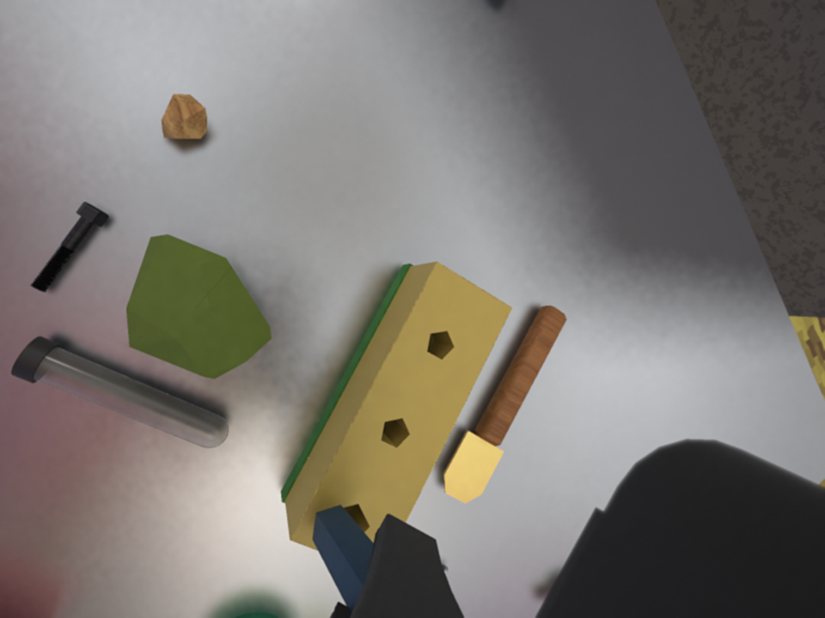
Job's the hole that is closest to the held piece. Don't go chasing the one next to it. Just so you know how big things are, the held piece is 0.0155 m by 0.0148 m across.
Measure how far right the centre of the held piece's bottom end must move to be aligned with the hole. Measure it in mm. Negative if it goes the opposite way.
5.6
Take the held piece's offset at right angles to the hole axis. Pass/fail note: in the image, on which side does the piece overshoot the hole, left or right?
Left
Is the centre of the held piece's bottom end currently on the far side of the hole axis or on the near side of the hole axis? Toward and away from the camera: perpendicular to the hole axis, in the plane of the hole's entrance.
Near side
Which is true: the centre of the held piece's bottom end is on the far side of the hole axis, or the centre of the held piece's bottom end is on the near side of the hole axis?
Near side
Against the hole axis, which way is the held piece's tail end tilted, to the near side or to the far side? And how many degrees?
6° to the near side
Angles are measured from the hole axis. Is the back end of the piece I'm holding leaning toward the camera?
Yes.
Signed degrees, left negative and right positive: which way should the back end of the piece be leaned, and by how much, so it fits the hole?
-6°
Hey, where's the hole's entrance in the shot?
(347, 525)
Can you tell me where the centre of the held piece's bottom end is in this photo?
(331, 525)
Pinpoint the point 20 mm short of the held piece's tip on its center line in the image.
(343, 543)
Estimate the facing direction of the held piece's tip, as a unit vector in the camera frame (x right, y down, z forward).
[-0.38, 0.12, 0.92]
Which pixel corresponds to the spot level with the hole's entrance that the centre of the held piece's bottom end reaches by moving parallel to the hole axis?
(329, 519)
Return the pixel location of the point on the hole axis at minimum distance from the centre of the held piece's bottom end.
(349, 532)
